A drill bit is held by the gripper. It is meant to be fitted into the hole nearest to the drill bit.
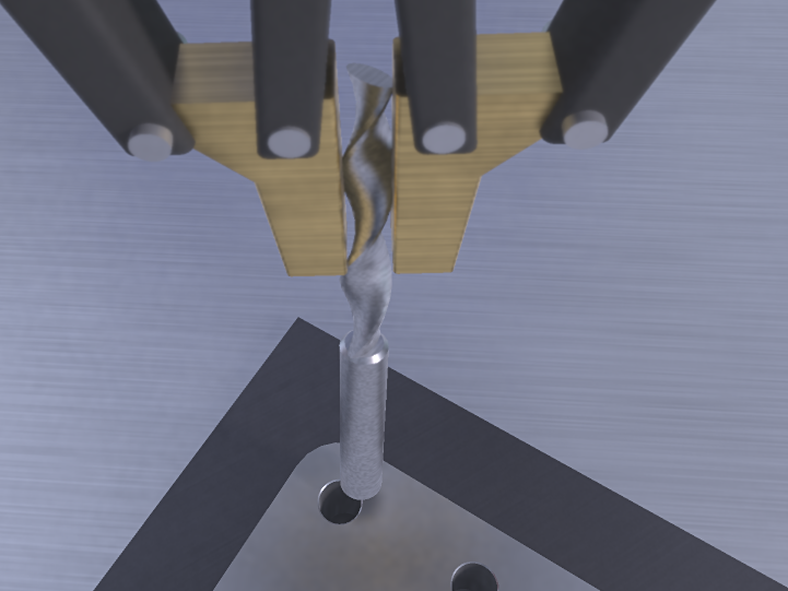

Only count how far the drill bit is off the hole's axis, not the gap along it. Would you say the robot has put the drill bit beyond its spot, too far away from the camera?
Yes

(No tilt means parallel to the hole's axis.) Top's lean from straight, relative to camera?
15° away from the camera.

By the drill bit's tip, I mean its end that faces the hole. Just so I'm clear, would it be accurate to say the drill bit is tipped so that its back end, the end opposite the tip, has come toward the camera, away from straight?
No

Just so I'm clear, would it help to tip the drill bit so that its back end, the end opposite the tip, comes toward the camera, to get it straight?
Yes

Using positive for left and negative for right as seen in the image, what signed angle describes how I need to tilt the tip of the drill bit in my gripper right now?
-4°

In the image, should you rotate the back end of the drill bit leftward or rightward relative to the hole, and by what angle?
Leftward, 4°

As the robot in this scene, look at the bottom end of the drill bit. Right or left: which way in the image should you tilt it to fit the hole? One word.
right

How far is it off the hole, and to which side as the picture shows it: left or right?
4.4 mm to the right
